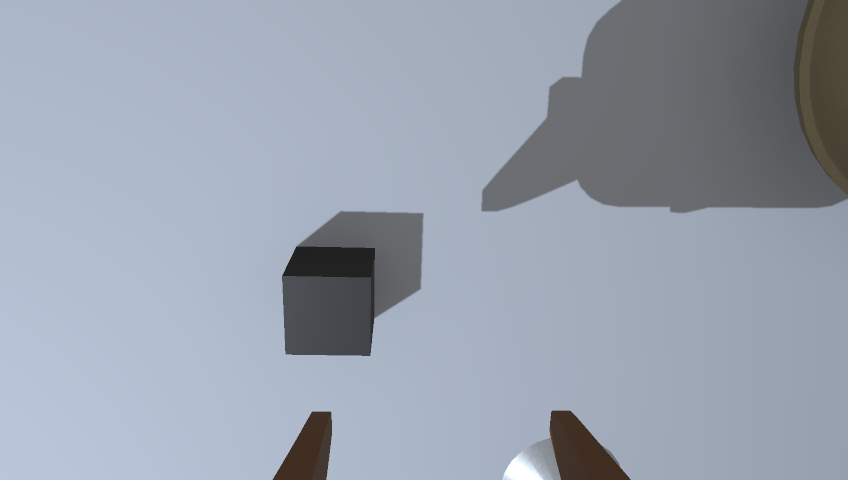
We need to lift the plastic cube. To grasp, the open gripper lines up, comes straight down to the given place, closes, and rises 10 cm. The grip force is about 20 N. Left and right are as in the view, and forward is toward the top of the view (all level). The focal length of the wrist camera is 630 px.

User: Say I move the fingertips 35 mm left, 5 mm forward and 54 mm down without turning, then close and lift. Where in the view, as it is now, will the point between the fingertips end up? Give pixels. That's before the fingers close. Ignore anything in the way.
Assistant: (327, 314)

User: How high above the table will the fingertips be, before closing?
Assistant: 23 mm

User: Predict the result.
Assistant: It's held firmly, and lifts cleanly.

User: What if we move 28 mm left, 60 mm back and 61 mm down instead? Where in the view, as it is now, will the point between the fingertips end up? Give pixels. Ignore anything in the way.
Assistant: (358, 461)
